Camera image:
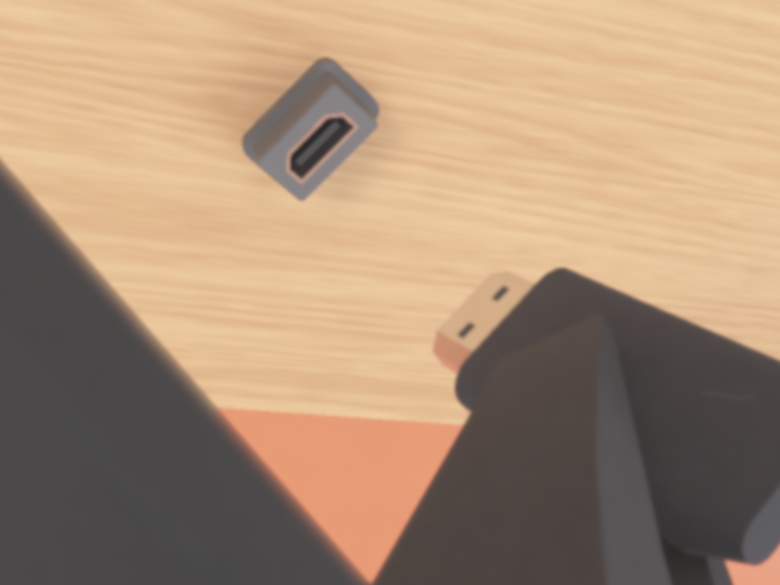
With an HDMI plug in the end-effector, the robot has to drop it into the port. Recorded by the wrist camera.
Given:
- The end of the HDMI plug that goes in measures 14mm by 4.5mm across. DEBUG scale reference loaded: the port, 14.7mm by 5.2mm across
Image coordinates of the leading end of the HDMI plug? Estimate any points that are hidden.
x=471, y=312
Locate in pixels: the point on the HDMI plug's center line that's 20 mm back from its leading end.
x=577, y=369
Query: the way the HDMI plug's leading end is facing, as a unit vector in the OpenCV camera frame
[-0.61, -0.27, 0.75]
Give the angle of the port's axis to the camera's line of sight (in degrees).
20.5
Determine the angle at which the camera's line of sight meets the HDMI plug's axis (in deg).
41.6
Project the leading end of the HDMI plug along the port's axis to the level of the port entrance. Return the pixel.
x=358, y=104
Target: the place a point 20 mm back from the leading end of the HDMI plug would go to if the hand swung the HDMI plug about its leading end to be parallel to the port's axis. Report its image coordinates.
x=517, y=398
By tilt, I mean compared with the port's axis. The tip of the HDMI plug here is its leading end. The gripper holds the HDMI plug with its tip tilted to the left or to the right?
The tip is tilted to the left.
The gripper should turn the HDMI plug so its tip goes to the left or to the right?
So the tip goes to the right.
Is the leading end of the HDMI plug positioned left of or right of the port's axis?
Right
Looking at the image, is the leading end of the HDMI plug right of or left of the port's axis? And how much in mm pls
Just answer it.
10.2 mm right
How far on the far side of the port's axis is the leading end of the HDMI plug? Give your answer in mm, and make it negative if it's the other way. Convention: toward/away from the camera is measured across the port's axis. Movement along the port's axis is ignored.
-4.3
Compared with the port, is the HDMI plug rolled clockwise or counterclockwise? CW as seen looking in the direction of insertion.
Clockwise
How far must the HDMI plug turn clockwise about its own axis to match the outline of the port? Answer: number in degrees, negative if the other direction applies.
-10.7
